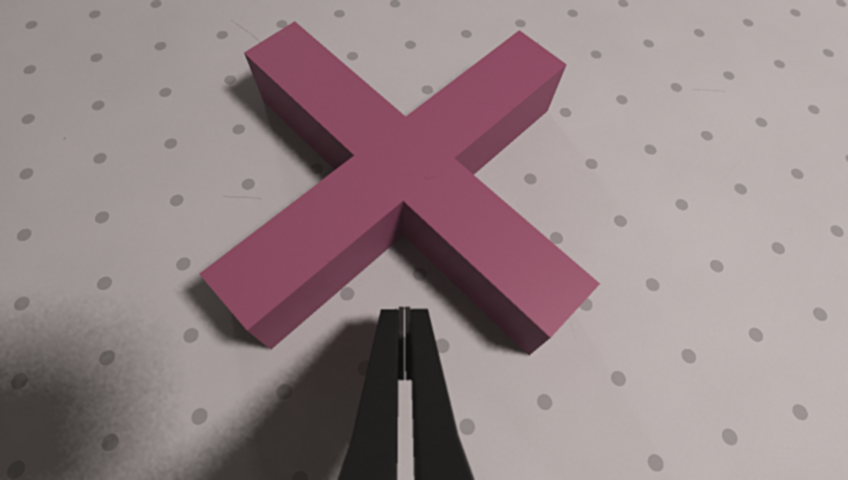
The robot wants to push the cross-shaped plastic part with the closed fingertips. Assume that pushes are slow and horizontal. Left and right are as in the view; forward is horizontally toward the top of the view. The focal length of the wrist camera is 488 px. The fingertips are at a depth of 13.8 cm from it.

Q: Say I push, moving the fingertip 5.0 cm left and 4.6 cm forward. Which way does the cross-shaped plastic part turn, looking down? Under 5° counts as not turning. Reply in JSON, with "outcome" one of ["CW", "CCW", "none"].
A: {"outcome": "CW"}
